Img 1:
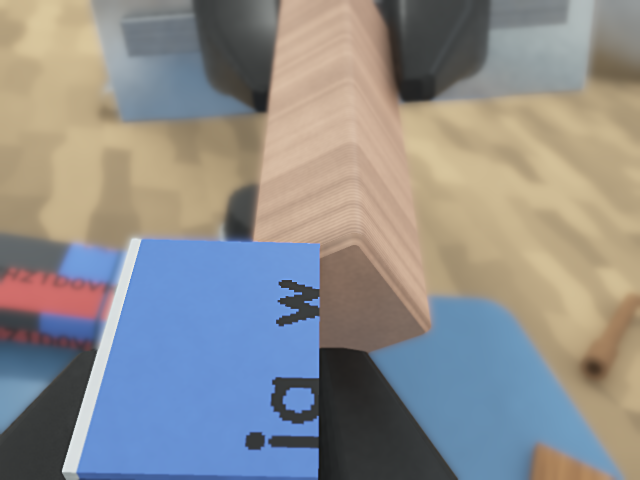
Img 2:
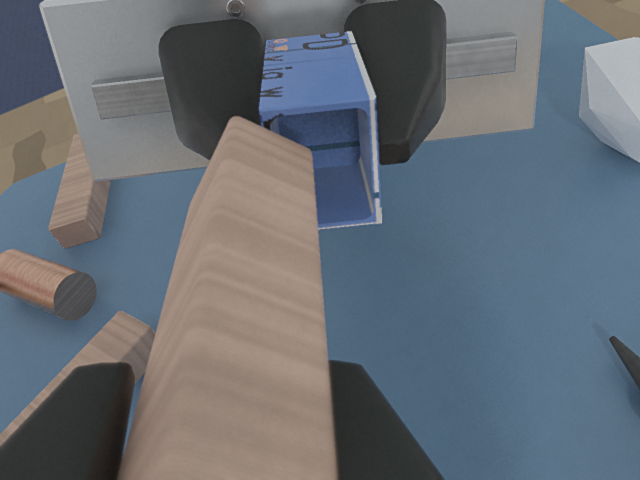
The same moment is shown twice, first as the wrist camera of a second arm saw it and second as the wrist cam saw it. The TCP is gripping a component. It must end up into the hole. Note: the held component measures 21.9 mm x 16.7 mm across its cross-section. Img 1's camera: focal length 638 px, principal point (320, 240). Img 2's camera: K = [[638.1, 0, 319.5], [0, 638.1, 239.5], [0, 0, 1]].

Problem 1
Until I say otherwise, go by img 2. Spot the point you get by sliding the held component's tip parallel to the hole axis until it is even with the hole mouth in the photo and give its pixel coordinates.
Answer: (250, 177)
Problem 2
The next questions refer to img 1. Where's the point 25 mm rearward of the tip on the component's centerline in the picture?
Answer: (340, 187)
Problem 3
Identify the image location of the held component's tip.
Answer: (343, 310)
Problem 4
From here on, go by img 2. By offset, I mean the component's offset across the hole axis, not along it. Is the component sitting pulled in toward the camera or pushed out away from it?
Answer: Pushed out away from the camera, 1.6 mm.
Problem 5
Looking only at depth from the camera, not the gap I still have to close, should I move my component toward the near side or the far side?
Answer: Toward the near side.
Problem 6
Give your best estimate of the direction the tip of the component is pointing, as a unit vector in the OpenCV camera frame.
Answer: [-0.04, -0.53, 0.84]
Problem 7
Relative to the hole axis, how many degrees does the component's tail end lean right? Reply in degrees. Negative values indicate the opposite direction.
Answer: 0
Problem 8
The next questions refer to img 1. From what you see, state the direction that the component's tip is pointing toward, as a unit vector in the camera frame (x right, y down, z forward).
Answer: [-0.01, 0.70, -0.72]
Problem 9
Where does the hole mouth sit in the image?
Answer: (233, 310)
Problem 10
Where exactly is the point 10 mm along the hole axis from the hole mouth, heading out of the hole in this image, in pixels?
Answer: (240, 254)
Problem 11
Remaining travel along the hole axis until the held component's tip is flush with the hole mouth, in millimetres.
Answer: 0.4 mm
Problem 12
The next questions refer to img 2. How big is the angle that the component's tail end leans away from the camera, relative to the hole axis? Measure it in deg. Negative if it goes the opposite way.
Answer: 1
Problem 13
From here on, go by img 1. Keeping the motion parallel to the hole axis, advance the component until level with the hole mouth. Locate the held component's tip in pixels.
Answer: (343, 313)
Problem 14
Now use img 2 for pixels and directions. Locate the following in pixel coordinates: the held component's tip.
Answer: (250, 178)
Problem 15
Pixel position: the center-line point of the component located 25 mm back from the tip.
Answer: (242, 249)
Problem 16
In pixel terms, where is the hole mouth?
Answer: (324, 170)
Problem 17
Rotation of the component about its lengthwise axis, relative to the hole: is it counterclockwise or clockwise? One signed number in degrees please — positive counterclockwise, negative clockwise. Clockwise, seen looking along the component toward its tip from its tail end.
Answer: -33
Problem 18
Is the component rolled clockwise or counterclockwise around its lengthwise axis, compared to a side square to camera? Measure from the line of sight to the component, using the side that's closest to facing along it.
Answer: clockwise
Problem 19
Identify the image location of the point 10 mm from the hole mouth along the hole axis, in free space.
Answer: (326, 193)
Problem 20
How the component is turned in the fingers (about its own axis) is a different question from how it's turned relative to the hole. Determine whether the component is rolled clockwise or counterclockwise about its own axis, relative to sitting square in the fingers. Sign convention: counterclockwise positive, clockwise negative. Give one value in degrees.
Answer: -26
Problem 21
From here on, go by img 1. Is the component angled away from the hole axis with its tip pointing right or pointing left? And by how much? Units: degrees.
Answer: 0°
